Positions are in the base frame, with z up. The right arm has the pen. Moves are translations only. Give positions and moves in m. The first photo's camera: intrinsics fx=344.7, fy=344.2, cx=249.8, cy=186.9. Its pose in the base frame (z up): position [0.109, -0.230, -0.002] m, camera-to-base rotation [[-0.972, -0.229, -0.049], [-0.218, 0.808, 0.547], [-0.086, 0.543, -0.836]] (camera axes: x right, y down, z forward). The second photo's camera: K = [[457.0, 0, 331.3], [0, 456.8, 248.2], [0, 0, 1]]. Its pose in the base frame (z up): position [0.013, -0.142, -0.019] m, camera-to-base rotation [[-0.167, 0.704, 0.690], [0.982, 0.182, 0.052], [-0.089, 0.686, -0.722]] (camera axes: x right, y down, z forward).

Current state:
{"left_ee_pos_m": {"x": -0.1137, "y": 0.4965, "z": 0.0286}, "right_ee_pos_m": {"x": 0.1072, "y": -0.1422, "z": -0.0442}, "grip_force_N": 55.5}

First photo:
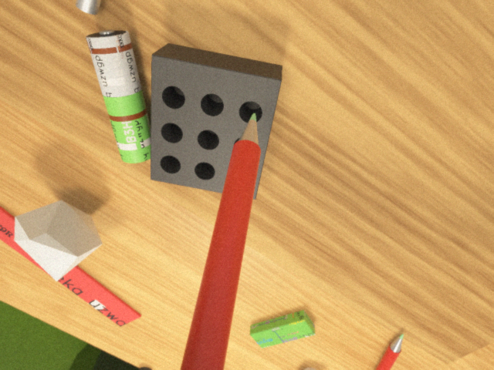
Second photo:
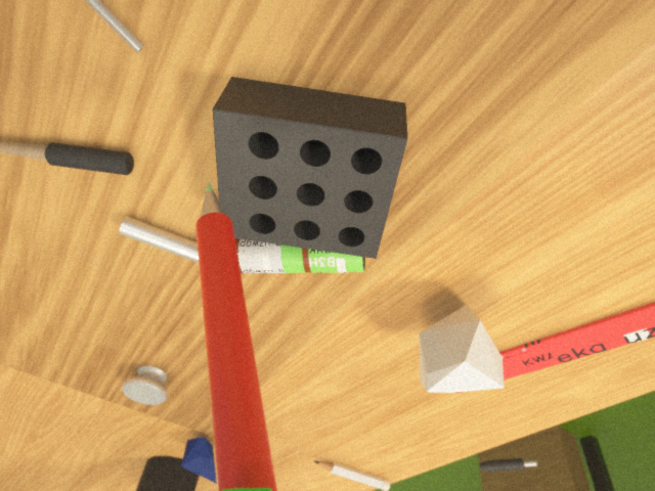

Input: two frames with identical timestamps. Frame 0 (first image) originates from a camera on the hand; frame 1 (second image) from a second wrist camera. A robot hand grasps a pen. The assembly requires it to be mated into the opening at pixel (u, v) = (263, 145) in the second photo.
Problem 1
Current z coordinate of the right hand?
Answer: -0.0442 m
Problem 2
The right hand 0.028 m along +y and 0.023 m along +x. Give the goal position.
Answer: {"x": 0.1302, "y": -0.1142, "z": -0.0442}
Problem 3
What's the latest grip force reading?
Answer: 55.5 N
